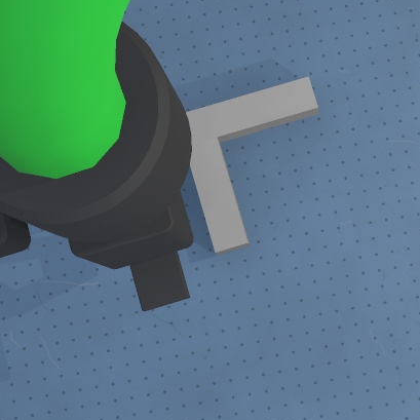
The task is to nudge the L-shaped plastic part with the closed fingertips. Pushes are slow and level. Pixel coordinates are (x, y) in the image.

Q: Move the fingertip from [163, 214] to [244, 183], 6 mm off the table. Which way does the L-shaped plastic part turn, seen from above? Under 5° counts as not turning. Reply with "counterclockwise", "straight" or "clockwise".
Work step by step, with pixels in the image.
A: In the image, it goes mostly right.
The center of mass is at [234, 150].
The push's line passes below the center of mass.
Pushing right, below the center of mass, turns it counterclockwise.
Answer: counterclockwise
